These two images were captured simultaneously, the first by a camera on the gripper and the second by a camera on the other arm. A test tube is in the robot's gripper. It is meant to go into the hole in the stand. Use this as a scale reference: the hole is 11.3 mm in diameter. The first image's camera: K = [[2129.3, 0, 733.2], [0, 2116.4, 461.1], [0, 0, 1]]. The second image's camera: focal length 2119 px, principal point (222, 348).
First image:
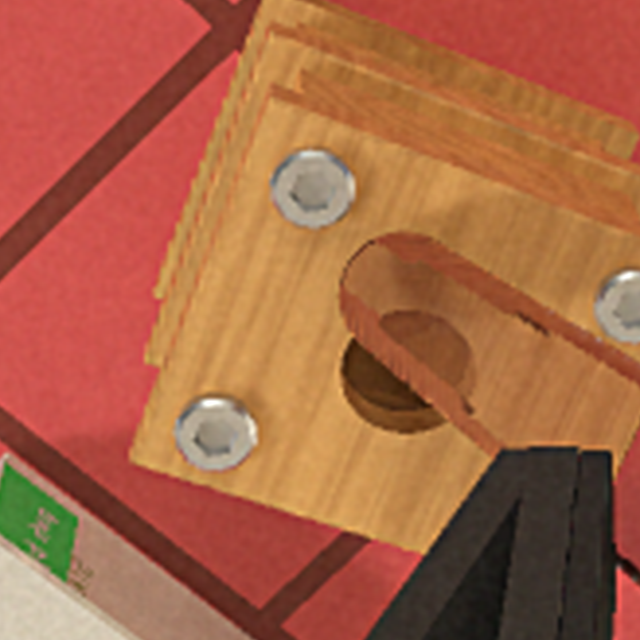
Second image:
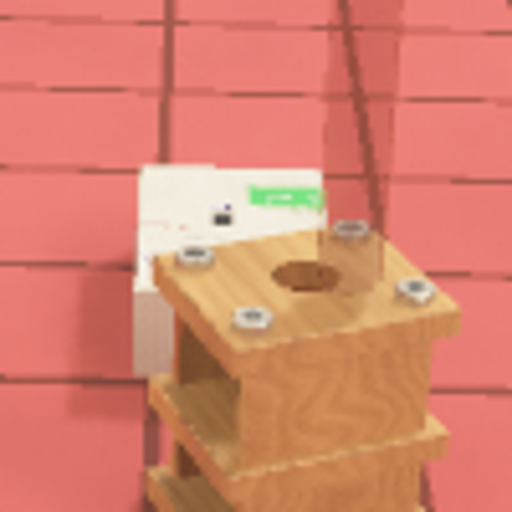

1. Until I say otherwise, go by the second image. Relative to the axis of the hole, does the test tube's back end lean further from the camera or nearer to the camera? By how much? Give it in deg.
nearer, 14 degrees

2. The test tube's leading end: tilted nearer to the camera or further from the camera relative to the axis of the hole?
further

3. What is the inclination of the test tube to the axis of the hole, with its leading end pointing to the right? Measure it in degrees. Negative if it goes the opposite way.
0

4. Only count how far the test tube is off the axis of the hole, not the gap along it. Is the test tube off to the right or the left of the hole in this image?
The right

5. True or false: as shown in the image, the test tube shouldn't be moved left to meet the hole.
False

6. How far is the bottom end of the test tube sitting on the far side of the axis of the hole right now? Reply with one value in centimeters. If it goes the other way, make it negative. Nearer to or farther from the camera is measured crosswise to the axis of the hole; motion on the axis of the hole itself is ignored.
-0.47

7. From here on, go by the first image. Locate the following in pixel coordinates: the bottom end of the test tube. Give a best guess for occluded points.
(399, 292)

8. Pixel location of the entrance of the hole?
(408, 372)

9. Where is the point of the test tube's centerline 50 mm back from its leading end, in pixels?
(602, 440)

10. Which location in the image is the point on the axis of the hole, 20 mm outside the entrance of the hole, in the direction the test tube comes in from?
(423, 470)

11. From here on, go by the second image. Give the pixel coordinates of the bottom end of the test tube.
(349, 276)

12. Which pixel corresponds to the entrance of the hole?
(306, 276)

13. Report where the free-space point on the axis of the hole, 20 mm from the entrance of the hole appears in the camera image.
(313, 162)

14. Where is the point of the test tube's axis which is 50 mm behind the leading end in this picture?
(366, 11)

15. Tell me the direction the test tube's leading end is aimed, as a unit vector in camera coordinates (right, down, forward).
[-0.01, 0.73, 0.69]

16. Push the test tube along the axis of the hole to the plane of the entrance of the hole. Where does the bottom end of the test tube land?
(348, 292)

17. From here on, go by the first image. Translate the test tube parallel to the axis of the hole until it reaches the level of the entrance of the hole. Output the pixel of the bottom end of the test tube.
(397, 280)

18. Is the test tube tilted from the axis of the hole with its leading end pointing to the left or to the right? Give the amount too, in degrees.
left, 12 degrees

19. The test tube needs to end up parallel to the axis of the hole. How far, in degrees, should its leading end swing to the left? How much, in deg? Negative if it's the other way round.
-12
